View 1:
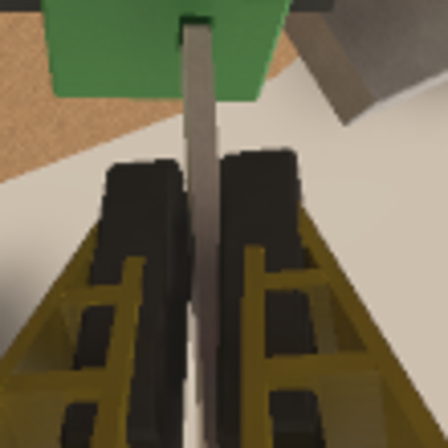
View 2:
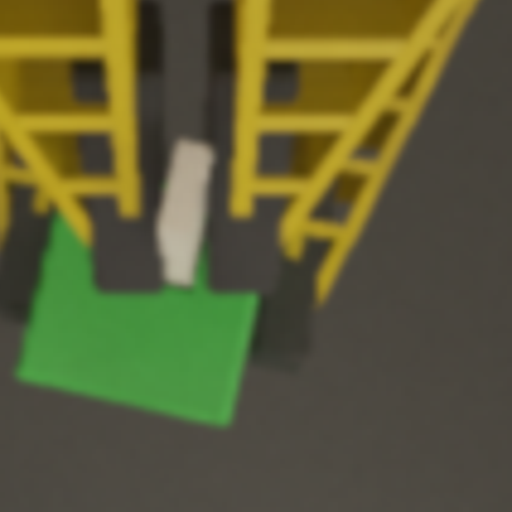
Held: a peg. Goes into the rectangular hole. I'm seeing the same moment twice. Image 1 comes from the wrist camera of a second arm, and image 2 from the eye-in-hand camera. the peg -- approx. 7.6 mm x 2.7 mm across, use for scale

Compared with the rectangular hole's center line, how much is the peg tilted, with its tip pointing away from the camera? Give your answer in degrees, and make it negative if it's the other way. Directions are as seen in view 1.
0
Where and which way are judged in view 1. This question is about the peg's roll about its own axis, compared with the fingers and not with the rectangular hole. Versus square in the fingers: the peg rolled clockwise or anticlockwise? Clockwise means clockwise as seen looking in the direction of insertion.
Clockwise
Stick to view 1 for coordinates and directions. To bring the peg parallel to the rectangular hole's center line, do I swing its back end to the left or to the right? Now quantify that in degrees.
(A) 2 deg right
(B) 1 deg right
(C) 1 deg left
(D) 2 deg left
D
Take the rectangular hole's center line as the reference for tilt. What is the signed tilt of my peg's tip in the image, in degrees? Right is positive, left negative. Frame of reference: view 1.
-2°
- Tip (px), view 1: [195, 43]
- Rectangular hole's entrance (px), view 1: [194, 33]
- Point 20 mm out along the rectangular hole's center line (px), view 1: [197, 216]
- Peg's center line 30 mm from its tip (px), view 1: [211, 337]
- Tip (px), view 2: [185, 251]
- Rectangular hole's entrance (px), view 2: [185, 254]
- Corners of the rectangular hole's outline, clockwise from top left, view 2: [178, 216], [207, 223], [191, 291], [162, 284]
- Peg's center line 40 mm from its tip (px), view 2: [184, 189]
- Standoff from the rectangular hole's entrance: 1.2 mm
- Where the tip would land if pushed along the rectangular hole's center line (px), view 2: [185, 253]
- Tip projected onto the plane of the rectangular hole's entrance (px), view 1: [194, 33]
